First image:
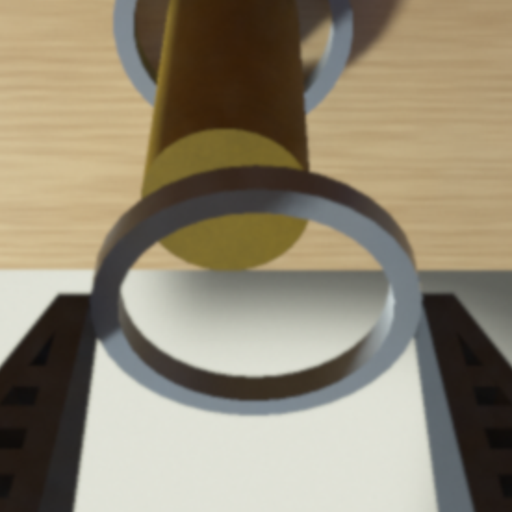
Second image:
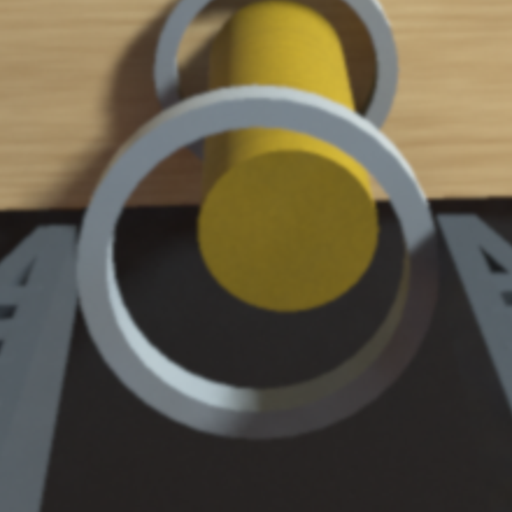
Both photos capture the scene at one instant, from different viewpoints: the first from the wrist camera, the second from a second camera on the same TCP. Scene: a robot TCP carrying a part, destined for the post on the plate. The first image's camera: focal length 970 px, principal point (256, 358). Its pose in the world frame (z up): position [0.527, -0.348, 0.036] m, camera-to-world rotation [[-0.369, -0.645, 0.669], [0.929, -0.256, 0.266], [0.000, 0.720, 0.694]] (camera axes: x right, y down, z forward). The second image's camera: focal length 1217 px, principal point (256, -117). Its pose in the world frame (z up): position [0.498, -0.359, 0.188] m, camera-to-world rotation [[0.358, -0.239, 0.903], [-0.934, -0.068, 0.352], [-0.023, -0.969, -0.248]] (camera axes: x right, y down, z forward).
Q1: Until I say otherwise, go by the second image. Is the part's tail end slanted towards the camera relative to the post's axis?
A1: yes

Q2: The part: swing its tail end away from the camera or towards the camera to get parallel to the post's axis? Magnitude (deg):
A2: 6° away

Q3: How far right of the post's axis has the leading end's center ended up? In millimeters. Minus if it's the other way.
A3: -4

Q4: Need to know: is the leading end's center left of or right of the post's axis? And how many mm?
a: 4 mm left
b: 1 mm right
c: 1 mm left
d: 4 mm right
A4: a

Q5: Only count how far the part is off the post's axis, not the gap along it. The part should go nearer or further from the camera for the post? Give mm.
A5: Further, 5 mm.

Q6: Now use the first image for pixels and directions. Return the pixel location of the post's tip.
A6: (226, 204)

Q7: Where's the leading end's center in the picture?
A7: (255, 291)

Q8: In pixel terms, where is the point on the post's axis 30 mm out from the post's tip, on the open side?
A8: (220, 365)

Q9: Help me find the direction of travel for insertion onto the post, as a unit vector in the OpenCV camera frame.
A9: [0.00, -0.69, 0.72]

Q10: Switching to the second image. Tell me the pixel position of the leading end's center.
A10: (258, 253)

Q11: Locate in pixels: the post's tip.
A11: (288, 231)

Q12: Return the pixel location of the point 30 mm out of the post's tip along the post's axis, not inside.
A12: (299, 389)

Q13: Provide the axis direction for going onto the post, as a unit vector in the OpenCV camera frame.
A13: [-0.01, -0.25, 0.97]

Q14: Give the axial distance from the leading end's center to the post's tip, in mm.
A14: 12

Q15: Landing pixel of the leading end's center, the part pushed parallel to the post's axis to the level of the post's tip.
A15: (256, 199)

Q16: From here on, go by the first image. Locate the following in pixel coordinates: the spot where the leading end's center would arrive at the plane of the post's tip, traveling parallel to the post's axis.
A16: (255, 232)
